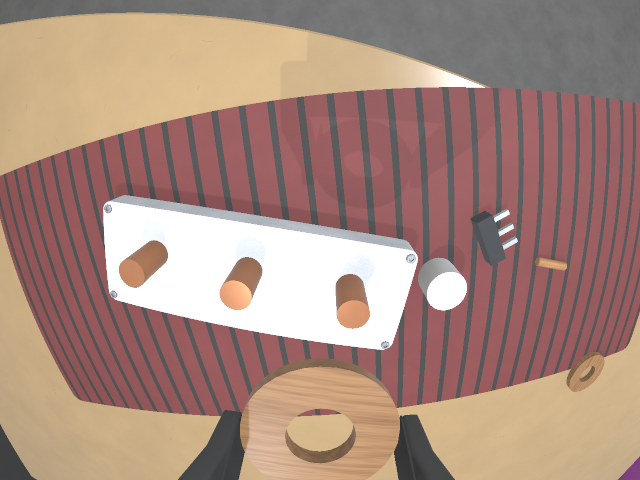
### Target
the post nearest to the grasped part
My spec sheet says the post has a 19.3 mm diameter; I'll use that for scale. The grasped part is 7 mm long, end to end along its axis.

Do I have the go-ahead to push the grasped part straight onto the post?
No. Tilt the grasped part's rear end 4.3 degrees left and 16.1 degrees to the far side, pivoting on its leading end. Shift the grasped part 17 mm right and 10 mm to the far side. Then push it straight on.
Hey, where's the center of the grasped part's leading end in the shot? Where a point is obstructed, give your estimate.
[319, 426]
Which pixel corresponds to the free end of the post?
[353, 314]
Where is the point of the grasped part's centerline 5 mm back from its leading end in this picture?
[320, 434]
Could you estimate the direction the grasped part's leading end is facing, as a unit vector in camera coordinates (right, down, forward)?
[-0.04, -0.04, 1.00]
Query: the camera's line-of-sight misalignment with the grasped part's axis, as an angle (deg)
34.0 degrees
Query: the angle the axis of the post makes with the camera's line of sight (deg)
31.8 degrees
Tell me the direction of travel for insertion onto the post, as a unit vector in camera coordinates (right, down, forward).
[0.02, -0.32, 0.95]
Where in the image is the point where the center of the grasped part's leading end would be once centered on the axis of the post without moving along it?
[368, 440]
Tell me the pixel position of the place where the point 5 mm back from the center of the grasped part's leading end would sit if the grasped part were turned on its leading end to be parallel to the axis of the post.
[319, 437]
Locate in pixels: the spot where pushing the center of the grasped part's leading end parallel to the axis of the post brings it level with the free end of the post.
[322, 301]
